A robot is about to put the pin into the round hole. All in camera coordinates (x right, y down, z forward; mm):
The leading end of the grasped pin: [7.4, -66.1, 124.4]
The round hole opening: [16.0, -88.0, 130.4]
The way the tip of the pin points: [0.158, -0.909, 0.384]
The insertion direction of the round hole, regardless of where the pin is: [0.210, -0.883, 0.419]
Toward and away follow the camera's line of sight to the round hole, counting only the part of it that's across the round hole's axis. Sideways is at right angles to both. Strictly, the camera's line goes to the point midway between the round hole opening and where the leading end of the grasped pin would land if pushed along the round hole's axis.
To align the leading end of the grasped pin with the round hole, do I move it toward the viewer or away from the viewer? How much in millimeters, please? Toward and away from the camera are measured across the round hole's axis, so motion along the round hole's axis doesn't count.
Toward, 5 mm
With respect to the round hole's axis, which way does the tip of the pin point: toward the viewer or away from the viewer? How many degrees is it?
Toward, 2°
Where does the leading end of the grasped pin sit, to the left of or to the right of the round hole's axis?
Left
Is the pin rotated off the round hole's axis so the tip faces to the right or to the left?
Left
